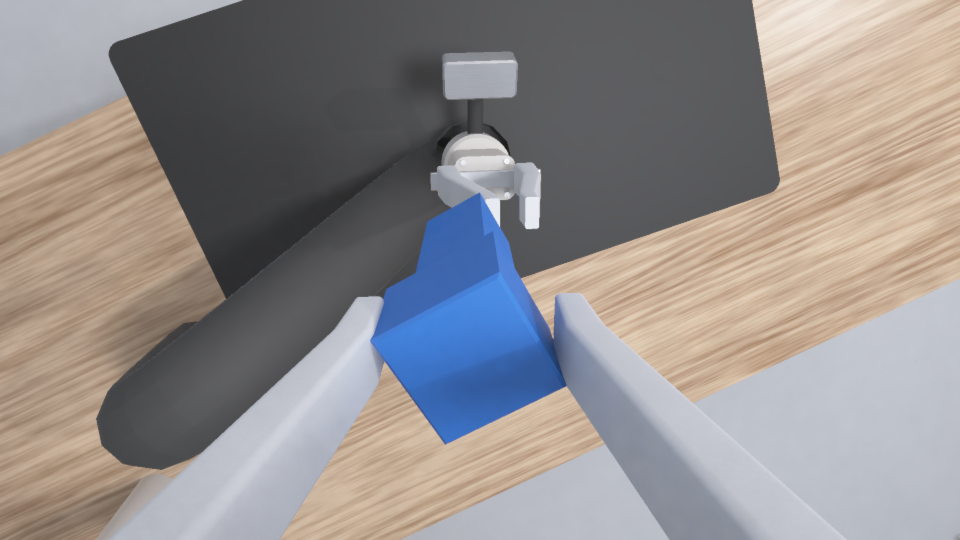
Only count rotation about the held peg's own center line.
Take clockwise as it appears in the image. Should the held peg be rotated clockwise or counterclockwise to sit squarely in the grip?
Clockwise
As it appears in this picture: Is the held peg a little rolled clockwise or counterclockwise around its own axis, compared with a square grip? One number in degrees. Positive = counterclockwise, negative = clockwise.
+29
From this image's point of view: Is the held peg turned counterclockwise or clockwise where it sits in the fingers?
Counterclockwise
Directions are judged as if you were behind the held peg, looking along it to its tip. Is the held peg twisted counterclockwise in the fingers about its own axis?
Yes
